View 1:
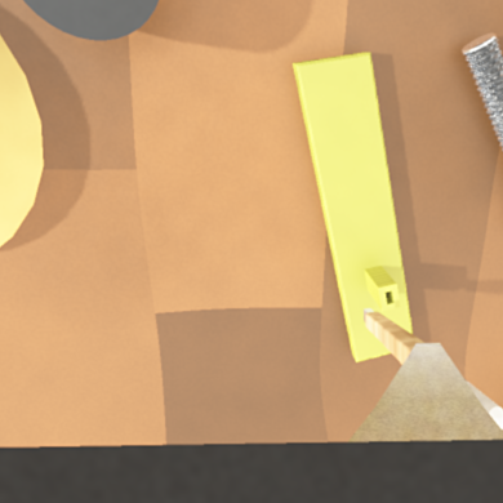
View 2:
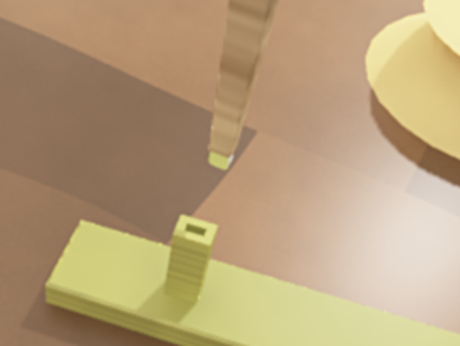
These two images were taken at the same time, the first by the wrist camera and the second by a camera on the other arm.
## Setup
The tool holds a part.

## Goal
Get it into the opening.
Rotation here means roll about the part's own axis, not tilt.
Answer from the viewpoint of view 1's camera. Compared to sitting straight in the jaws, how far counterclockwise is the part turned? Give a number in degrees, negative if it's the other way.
0

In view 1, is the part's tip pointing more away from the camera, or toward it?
Away

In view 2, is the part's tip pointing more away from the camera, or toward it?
Away
